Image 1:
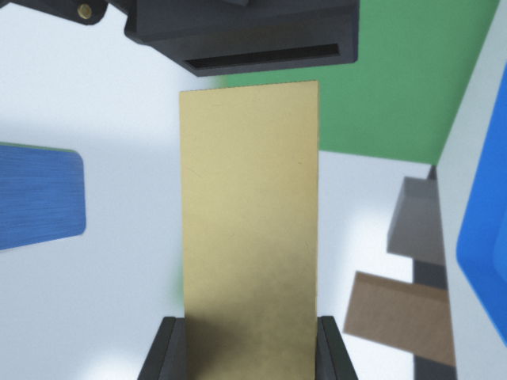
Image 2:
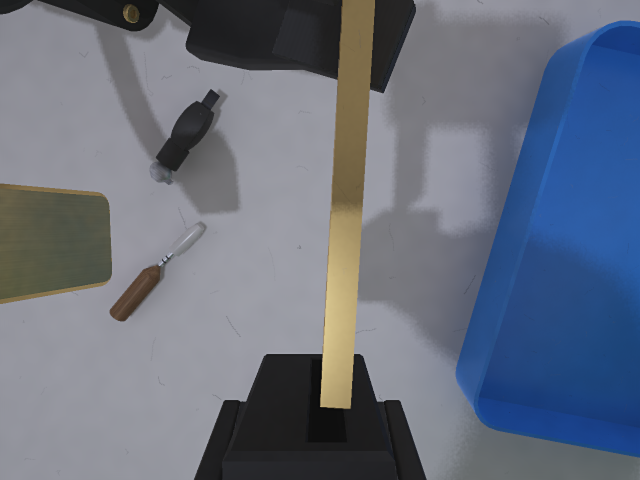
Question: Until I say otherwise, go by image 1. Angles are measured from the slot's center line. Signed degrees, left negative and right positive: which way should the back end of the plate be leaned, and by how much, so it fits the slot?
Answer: -2°
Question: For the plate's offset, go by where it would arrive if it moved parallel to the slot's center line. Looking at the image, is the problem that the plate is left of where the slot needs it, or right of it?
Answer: It's left of it.
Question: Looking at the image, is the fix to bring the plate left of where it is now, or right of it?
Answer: The fix is to bring it right.
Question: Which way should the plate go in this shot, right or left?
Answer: It should go right.
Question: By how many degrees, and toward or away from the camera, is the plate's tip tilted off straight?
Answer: 3 degrees, toward the camera.
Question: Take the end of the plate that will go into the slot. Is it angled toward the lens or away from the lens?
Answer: Toward the lens
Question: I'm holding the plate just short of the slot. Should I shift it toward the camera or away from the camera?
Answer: I should shift it toward the camera.
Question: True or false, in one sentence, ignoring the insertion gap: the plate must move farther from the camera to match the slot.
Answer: False, it must not move farther from the camera.
